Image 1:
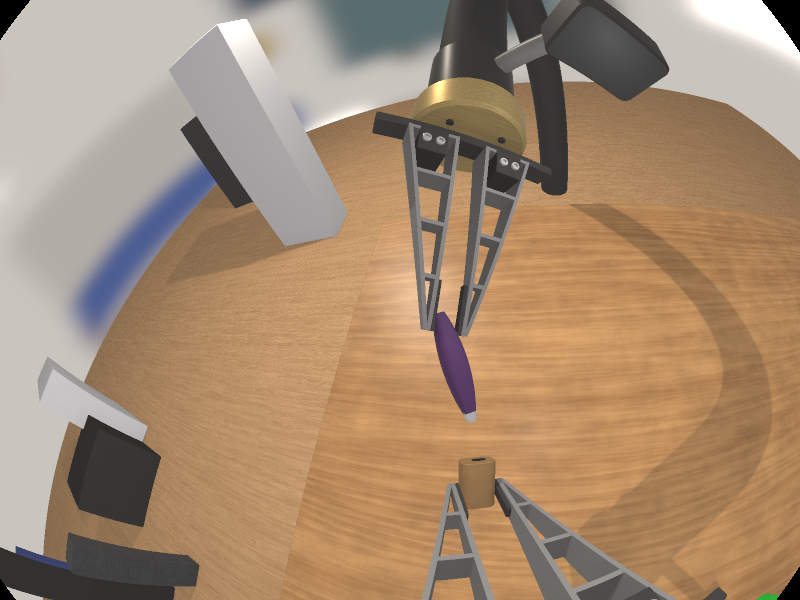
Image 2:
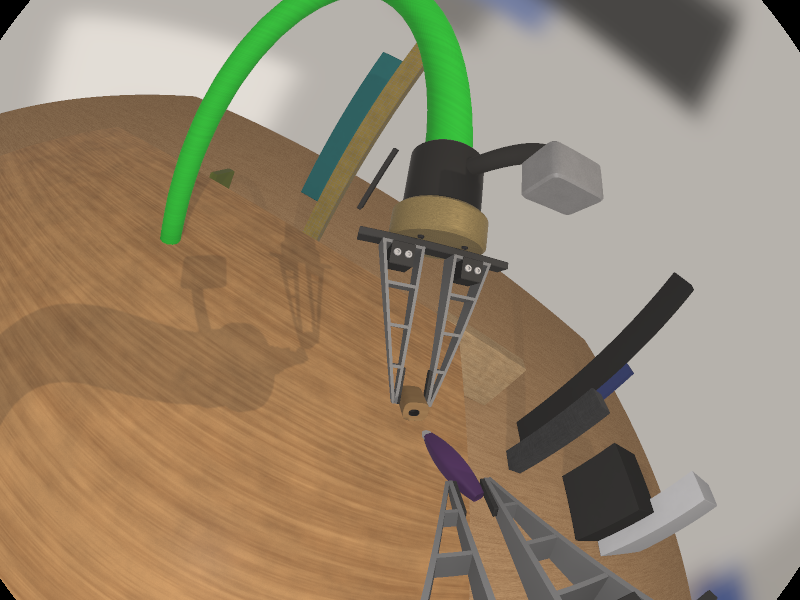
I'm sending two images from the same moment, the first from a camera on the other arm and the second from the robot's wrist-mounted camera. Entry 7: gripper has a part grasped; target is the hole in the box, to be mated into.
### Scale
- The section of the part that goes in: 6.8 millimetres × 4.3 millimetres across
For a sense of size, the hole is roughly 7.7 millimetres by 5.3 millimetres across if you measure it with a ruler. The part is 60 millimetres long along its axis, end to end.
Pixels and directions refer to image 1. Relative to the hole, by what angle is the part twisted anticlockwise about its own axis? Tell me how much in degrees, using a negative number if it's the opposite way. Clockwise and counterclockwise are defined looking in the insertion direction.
12
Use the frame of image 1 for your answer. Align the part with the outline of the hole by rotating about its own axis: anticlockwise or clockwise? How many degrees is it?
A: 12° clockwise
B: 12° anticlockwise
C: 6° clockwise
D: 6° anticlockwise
A
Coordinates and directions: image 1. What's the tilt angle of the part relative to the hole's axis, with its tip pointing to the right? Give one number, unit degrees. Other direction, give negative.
15
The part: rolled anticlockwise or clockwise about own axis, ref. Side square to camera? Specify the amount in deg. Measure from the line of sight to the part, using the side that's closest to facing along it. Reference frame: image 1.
Can't tell exactly from this view: somewhere between 16° anticlockwise and 53° anticlockwise. A closer look or another angle would help.
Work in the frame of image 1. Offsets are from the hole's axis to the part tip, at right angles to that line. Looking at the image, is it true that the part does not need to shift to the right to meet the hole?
No
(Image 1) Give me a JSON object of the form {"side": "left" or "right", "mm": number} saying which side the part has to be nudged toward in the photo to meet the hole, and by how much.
{"side": "right", "mm": 3.2}
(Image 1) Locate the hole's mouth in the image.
(478, 459)
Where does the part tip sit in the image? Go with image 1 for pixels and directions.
(472, 421)
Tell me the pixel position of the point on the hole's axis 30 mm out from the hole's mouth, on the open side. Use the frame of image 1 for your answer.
(477, 403)
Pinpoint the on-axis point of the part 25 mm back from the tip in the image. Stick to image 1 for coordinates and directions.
(458, 376)
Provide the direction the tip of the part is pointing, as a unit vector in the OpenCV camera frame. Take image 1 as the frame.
[0.28, 0.92, -0.26]
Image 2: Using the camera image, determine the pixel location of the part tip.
(424, 431)
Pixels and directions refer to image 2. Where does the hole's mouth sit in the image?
(414, 412)
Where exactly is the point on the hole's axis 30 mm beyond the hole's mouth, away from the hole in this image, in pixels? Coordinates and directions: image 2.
(423, 439)
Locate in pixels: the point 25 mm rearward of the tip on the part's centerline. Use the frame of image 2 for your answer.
(444, 456)
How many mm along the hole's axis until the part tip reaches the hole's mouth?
20.7 mm
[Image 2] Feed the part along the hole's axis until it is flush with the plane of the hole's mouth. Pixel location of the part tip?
(417, 414)
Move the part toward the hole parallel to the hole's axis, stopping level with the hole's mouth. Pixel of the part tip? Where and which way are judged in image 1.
(472, 459)
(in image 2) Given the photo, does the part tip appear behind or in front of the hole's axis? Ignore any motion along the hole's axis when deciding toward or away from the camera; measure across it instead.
Behind
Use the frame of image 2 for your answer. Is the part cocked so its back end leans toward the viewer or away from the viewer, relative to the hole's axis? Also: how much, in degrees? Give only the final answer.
Away, 8°
